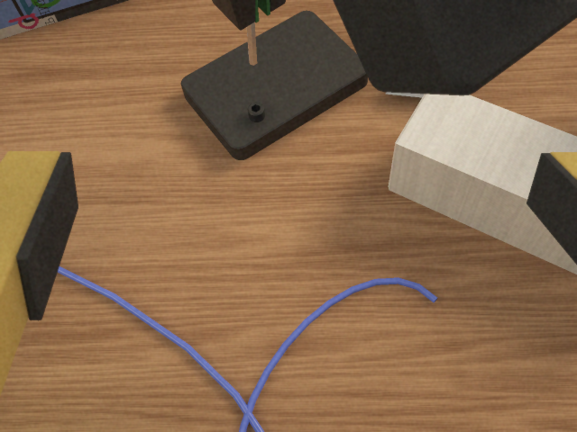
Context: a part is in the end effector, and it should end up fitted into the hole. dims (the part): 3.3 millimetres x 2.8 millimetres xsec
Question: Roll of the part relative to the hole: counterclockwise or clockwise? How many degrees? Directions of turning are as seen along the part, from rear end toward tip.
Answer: Can't tell exactly from this view: somewhere between 4° clockwise and 32° counterclockwise. A closer look or another angle would help.

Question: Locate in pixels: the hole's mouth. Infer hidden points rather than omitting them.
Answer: [255, 108]

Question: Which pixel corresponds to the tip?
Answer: [253, 62]

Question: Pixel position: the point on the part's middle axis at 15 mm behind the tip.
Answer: [251, 31]

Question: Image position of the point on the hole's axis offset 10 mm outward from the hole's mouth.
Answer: [253, 92]

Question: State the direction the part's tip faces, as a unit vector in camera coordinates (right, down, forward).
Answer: [0.00, 0.52, 0.86]

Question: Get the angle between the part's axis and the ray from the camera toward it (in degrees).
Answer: 44°

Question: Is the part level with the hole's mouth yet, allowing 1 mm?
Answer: no

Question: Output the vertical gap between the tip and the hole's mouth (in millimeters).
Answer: 25.0 mm

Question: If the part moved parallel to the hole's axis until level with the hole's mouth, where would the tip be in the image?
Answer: [259, 105]

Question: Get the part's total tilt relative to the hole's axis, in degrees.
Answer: 4°
